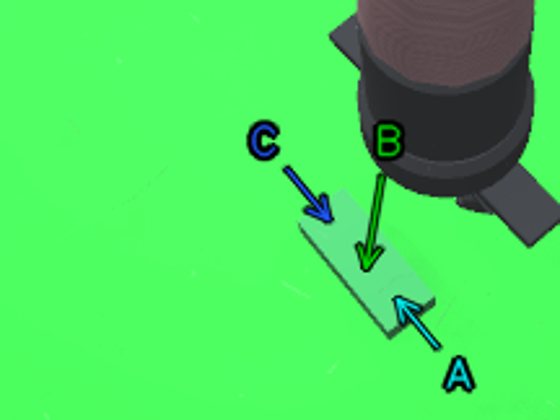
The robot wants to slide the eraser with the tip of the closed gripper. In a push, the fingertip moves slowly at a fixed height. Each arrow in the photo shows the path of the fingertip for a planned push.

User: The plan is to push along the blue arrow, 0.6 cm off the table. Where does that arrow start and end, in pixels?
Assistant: From [287, 169] to [328, 219]

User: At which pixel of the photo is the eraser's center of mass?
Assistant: [366, 263]

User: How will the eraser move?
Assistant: It slides along with almost no turn.
